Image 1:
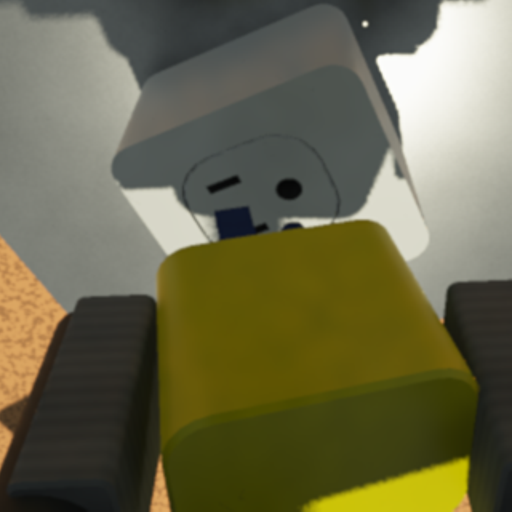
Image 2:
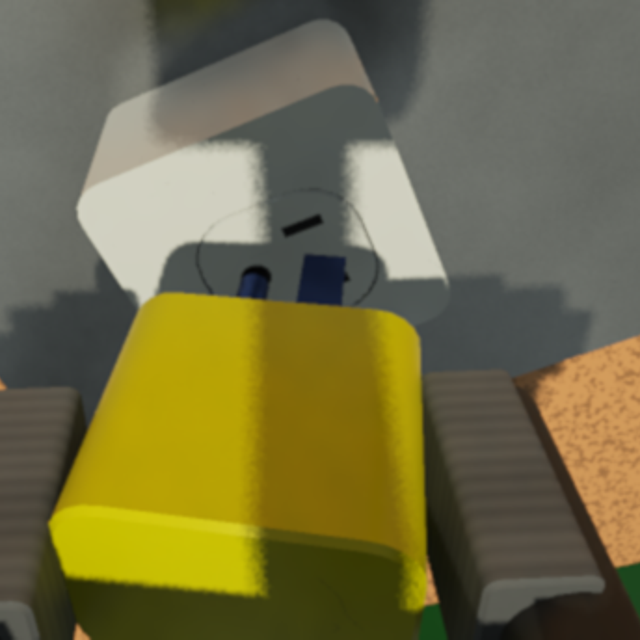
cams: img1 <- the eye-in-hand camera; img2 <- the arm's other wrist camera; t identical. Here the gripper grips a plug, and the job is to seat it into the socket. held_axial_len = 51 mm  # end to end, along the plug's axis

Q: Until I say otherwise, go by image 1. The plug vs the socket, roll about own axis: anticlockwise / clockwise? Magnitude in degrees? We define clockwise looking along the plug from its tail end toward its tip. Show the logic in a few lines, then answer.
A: Across its tip, its midline runs from (217, 242) to (304, 228)
Matched to the socket, that would run from (222, 255) to (300, 215)
So it's rolled about 22° clockwise
=> 22° clockwise
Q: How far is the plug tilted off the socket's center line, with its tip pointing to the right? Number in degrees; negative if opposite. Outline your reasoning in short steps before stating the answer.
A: Tip at (261, 235)
50 mm back along its center line: (328, 471)
If it were straight, that would be at (250, 498)
The difference has a component of 75.8 px to the right
At about 8.29 px/mm, that's 75.8 / 8.29 = 9.1 mm
Its tail end leans asin(9.1 / 50) = 10° that way, so its tip points to the left
=> -10
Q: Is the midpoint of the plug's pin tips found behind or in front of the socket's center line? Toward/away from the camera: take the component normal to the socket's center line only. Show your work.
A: Image 1: tip at (261, 235), socket at (261, 199)
Image 2: tip at (291, 287), socket at (288, 265)
Let g be the gap along the axis, d the offset away from image 1's camera, and s the offset to the right in image 1
s ≈ 0.2 mm
In image 1 it looks 6.6 mm out along the axis: 0.59 g + 0.81 d = 6.6
In image 2 it looks 3.4 mm out along the axis: 0.58 g - 0.8 d - 0.15 s = 3.4
Solving: g = 8.6 mm, d = 1.9 mm
=> behind
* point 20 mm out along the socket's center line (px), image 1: (258, 268)
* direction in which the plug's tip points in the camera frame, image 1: [-0.22, -0.42, 0.88]
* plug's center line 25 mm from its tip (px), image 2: (269, 410)
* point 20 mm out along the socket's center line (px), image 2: (297, 344)
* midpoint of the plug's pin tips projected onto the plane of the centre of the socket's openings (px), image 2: (287, 256)
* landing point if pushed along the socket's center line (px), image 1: (262, 207)
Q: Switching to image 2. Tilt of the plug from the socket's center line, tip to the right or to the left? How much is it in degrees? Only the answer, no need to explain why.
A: 11° right
